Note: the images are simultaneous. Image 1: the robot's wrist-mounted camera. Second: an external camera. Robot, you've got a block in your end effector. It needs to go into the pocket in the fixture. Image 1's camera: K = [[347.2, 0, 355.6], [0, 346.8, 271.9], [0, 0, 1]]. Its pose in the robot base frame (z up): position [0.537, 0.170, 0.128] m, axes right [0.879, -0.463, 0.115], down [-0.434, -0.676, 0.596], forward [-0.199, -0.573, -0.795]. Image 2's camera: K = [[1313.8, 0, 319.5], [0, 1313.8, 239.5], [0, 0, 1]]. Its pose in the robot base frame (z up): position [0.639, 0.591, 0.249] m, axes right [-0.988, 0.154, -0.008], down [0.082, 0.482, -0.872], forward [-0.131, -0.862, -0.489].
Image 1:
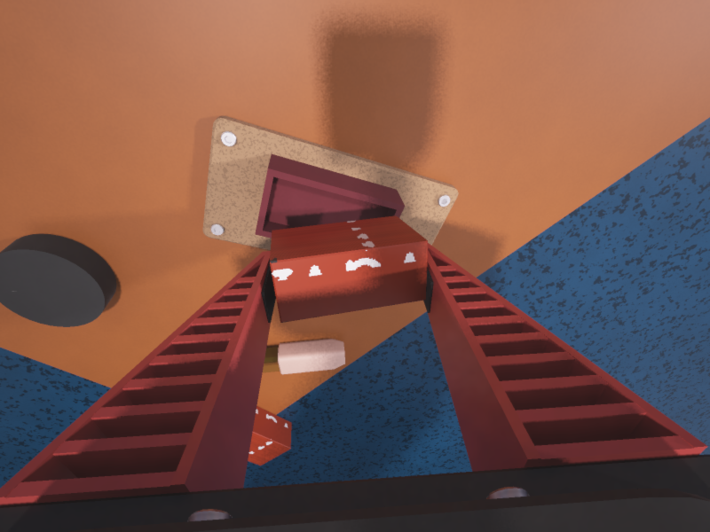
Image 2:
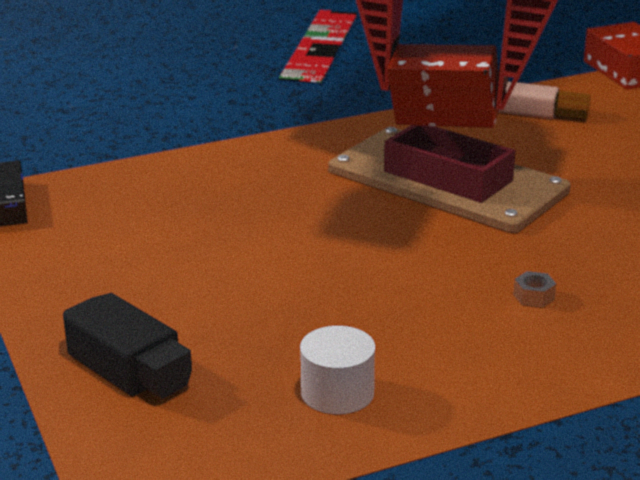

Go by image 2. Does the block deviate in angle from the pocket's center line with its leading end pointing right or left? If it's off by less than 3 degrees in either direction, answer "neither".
Right

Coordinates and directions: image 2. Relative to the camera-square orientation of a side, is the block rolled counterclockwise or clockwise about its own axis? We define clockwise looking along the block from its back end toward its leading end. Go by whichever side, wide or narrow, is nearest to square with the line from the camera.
Clockwise

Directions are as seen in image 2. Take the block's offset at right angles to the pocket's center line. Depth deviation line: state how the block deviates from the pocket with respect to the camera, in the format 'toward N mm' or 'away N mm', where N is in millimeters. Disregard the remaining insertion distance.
away 4 mm

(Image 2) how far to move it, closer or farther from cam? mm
closer, 4 mm

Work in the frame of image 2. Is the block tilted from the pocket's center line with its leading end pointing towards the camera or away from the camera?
Away

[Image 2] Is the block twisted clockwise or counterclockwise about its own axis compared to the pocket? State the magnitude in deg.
Counterclockwise, 20.4 degrees

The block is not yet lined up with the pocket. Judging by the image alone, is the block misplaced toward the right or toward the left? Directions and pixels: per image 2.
Toward the left

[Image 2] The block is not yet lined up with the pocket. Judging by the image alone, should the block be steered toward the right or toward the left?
Toward the right

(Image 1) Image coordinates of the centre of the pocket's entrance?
[329, 220]

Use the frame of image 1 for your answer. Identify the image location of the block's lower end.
[338, 247]

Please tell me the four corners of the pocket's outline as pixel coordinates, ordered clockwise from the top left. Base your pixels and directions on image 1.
[273, 176], [396, 209], [376, 256], [262, 230]

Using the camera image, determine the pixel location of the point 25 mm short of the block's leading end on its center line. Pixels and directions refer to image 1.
[352, 278]

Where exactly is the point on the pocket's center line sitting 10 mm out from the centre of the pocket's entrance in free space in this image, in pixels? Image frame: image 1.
[331, 234]

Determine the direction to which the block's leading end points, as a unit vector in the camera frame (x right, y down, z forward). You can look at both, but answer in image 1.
[-0.20, -0.39, 0.90]

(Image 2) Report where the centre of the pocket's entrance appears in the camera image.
[449, 145]

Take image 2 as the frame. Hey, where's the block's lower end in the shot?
[448, 114]

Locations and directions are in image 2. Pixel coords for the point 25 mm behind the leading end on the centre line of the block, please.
[442, 62]

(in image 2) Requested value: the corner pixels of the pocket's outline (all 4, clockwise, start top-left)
[391, 140], [419, 124], [508, 150], [481, 168]

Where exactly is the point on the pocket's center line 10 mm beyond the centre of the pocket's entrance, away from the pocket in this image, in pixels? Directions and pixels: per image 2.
[450, 123]

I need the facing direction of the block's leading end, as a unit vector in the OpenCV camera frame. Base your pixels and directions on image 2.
[0.16, 0.75, 0.64]

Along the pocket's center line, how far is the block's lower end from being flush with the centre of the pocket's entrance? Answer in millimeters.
12 mm

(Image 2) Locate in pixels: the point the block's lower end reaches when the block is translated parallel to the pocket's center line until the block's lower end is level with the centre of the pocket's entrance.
[447, 140]

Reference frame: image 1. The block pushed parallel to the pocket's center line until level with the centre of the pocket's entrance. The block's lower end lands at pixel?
[335, 229]

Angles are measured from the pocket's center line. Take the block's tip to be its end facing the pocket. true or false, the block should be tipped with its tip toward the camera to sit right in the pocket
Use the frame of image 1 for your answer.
true

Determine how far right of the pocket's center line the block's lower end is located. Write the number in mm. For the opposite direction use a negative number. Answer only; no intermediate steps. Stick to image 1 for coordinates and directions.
+2

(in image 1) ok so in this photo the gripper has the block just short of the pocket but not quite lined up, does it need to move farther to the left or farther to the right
farther to the left

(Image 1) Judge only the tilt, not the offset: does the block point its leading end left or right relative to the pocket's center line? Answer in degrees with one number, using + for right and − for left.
-5.9

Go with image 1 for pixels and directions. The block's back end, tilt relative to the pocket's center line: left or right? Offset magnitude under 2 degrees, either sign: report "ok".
Right
